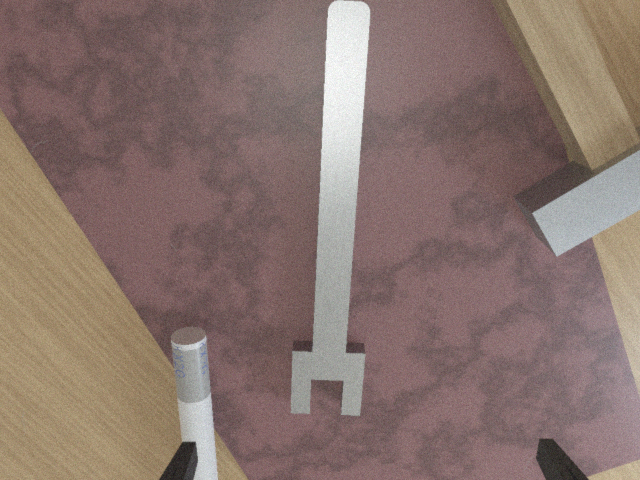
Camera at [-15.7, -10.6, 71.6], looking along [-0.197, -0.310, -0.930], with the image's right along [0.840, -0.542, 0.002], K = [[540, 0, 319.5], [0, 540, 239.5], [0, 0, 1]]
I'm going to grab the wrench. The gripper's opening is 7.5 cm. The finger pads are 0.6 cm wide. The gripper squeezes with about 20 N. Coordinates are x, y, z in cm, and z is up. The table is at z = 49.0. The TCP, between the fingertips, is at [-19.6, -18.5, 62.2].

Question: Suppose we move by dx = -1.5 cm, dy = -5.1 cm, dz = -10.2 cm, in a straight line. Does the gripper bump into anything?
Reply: No.

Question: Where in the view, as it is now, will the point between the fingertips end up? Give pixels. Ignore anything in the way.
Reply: [379, 369]

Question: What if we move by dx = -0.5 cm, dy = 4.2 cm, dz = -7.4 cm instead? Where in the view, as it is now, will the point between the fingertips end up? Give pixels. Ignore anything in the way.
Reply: [268, 205]
